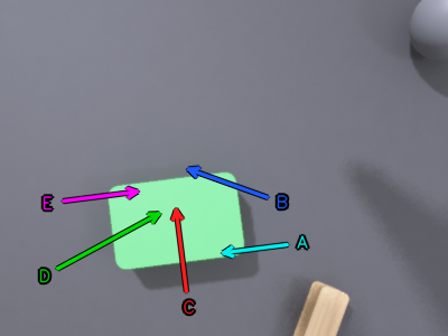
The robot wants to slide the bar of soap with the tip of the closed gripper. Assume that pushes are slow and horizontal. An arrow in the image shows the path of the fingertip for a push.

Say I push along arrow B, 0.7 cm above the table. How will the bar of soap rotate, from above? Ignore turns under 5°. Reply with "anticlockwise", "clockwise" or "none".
anticlockwise
